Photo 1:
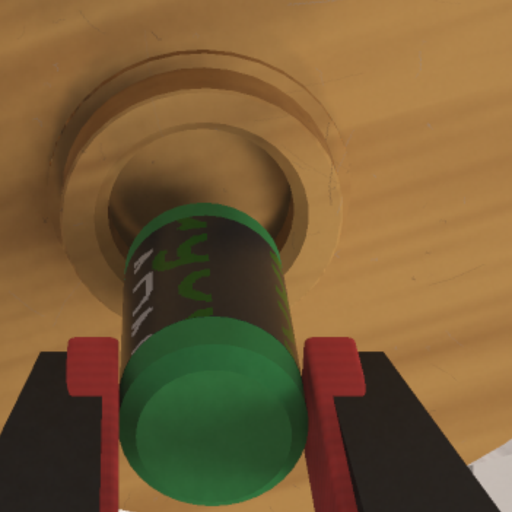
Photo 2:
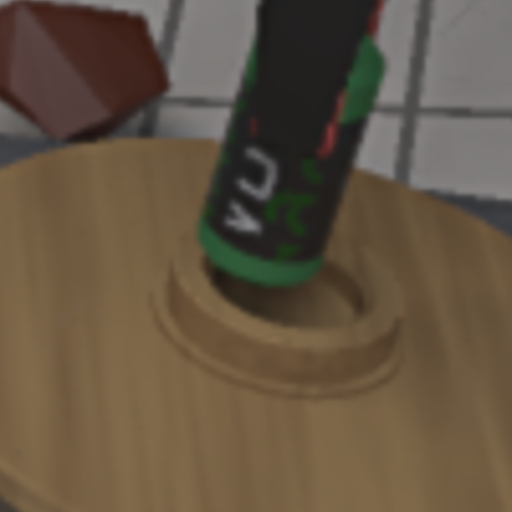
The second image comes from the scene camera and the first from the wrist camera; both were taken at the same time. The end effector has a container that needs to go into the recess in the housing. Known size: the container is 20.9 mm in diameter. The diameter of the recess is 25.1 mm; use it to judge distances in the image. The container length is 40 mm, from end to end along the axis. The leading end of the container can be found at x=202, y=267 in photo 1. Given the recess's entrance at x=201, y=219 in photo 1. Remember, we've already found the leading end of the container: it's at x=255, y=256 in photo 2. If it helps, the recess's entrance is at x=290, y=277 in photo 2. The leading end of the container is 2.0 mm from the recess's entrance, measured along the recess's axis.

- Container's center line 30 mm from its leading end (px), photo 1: x=210, y=387
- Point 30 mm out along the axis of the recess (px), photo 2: x=330, y=115
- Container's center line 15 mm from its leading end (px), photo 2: x=281, y=176
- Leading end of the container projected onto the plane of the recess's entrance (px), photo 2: x=253, y=267
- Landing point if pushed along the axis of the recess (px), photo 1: x=202, y=259
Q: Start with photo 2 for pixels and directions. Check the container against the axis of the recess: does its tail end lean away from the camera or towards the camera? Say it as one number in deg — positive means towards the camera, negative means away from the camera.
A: -1
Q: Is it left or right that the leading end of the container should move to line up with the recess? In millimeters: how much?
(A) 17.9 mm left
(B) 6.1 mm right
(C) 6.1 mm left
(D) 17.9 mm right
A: B
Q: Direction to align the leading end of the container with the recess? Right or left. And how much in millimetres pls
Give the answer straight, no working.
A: Right, 6.1 mm
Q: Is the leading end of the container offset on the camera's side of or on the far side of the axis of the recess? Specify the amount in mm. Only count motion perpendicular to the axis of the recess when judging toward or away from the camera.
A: Far side, 0.4 mm
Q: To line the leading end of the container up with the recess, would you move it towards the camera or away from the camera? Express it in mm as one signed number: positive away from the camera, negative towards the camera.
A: -0.4
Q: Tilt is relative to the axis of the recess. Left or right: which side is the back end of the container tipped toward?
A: Right
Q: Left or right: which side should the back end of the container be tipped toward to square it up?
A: Left
